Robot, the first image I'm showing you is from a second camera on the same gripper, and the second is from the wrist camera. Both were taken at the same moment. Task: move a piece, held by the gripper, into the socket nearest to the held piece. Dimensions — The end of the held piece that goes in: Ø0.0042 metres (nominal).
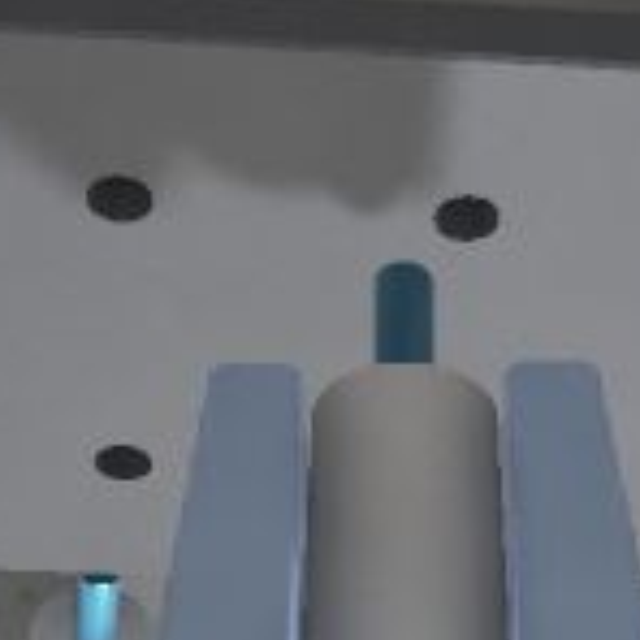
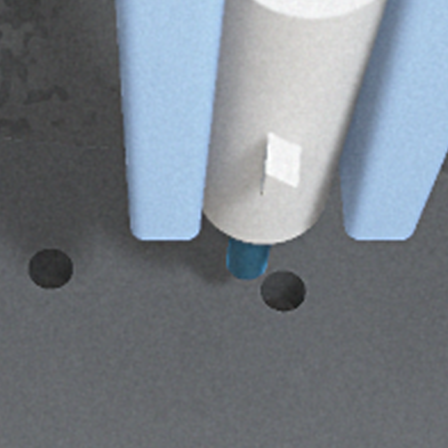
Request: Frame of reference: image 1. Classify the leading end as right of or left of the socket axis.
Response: Left

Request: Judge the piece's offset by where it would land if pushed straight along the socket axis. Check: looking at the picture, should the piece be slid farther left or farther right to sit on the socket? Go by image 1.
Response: Farther right

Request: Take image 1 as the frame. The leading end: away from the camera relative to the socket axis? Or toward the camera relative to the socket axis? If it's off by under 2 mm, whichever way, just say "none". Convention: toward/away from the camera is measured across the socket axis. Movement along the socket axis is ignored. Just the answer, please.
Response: none

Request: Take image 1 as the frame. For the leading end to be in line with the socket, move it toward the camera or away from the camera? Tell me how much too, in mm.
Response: Toward, 0.1 mm

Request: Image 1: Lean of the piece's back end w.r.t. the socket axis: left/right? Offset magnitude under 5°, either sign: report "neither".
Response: neither
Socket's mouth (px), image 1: x=466, y=218
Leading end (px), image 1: x=403, y=280
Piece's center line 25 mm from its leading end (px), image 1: x=405, y=583
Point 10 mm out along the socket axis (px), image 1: x=471, y=327
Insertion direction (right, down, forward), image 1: [-0.01, -0.79, 0.62]
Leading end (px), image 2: x=246, y=262
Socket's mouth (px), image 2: x=283, y=291
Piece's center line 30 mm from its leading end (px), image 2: x=291, y=37
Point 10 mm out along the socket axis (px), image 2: x=299, y=233
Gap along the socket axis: 5.5 mm
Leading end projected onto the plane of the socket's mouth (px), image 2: x=239, y=293
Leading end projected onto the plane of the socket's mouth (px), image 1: x=402, y=222
